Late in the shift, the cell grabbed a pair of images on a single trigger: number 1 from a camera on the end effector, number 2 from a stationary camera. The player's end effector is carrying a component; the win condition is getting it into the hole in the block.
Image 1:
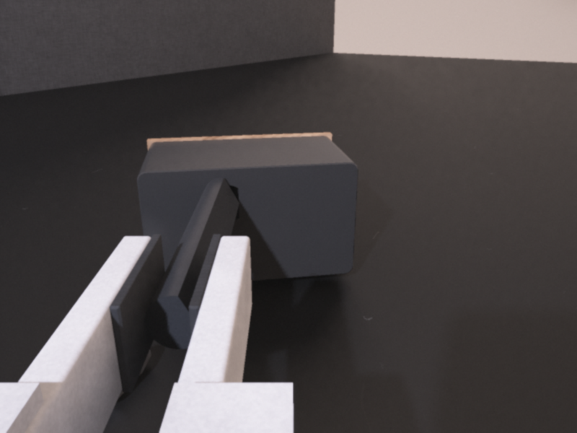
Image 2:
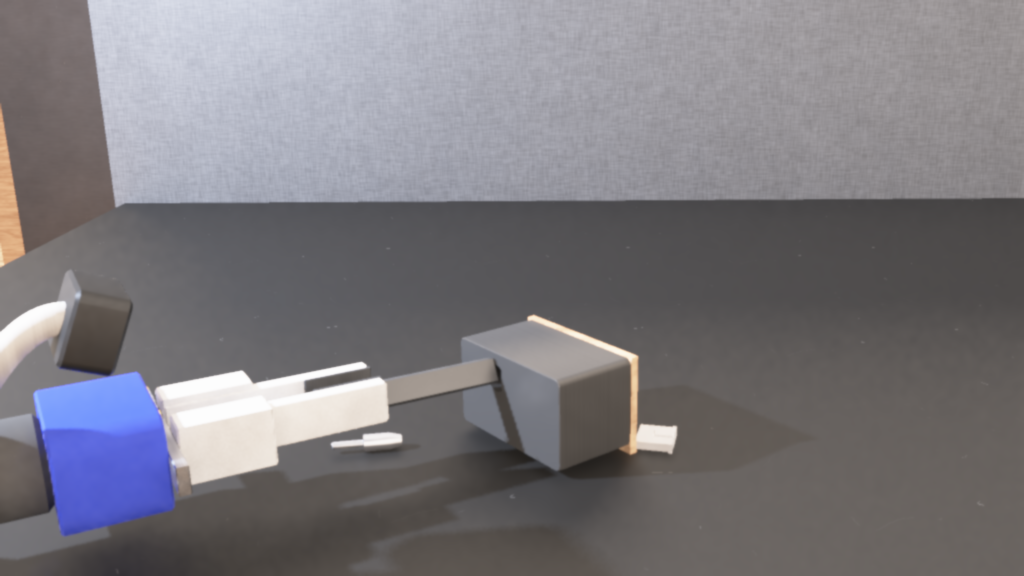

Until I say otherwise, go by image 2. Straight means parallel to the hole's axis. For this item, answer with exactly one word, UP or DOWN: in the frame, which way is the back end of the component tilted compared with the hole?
UP

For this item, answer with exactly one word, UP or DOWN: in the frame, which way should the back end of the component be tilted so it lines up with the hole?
DOWN

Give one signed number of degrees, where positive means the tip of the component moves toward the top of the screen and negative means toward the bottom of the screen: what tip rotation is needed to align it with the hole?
3.8

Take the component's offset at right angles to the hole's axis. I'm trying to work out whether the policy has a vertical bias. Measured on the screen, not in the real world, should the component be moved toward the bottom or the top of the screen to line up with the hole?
Bottom

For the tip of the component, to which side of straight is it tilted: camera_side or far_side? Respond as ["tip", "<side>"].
["tip", "camera_side"]

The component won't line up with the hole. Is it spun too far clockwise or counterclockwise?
It's spun 27.6° too far counterclockwise.
